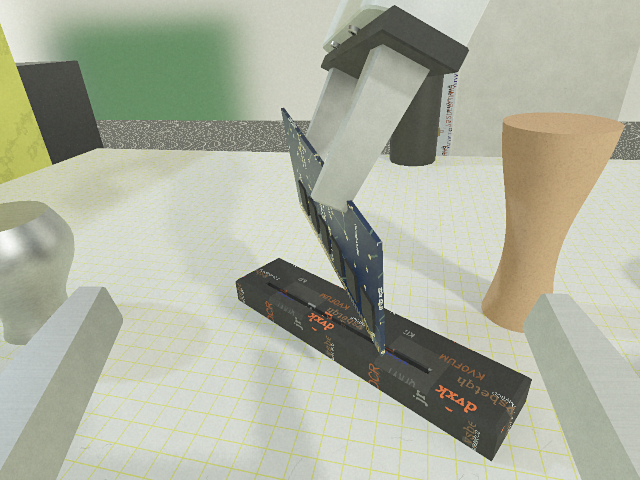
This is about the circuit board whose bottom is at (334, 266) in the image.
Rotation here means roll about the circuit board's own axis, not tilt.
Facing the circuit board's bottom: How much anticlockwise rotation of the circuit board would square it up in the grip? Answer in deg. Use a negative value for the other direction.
9
